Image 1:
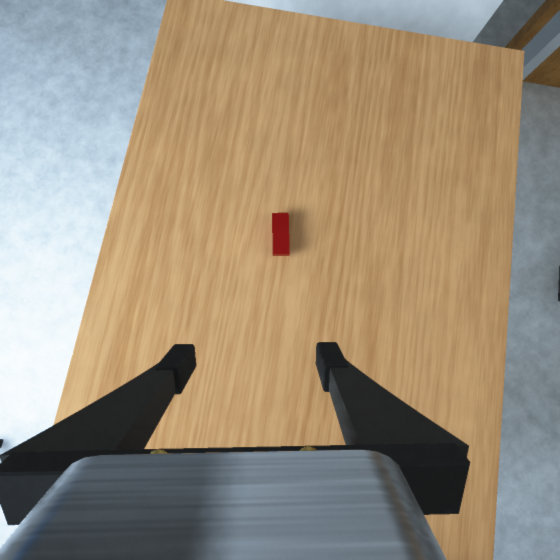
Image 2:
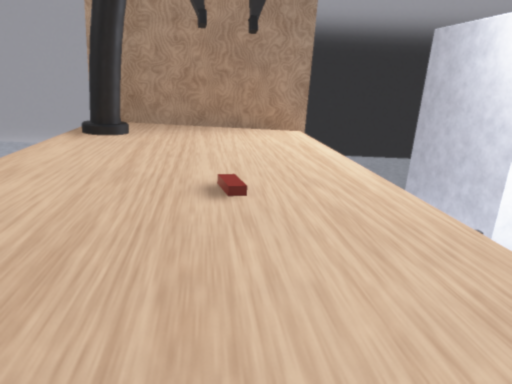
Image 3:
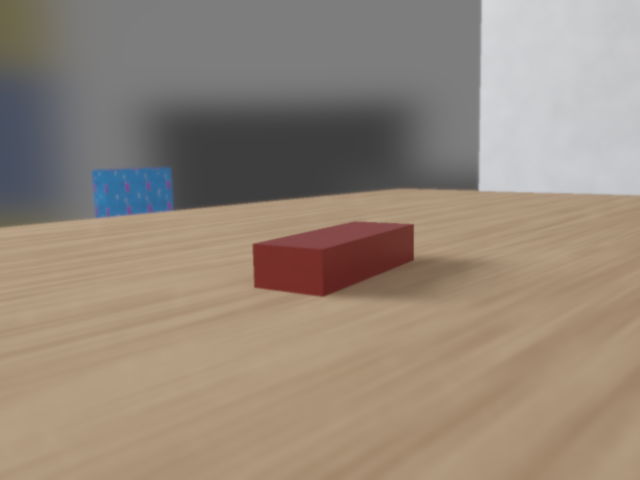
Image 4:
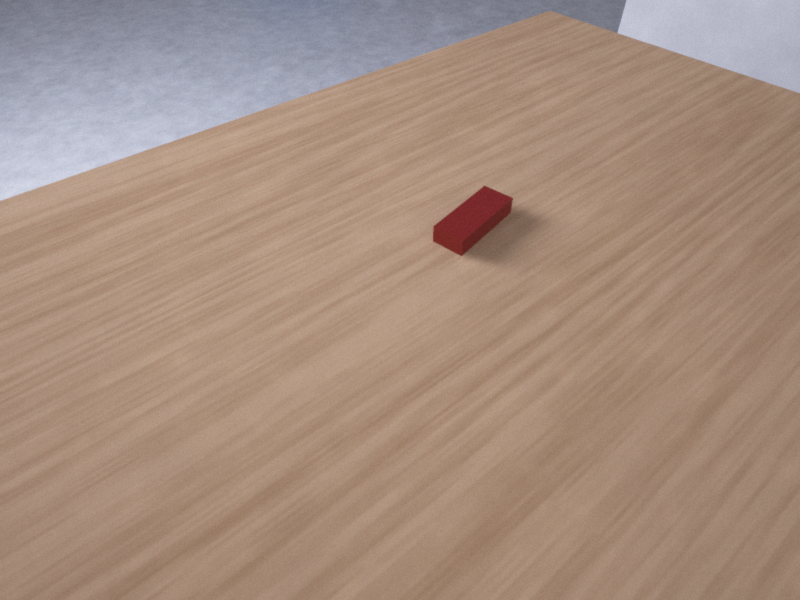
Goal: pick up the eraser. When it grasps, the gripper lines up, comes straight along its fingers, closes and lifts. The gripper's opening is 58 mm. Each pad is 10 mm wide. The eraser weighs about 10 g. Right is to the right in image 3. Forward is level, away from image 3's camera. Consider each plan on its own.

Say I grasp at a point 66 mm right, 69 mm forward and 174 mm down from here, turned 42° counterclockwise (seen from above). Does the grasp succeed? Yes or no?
No

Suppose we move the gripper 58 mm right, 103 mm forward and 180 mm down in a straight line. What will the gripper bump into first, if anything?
The eraser

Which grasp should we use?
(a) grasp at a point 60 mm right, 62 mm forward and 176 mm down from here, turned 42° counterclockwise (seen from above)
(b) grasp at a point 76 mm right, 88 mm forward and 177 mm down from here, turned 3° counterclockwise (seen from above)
(b)

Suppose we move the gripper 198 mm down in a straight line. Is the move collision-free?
No.

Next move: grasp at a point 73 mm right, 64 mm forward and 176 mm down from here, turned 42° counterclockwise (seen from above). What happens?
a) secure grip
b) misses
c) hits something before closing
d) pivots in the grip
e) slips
e

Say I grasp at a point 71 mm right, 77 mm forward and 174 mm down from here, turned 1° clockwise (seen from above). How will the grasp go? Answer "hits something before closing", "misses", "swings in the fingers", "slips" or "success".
success
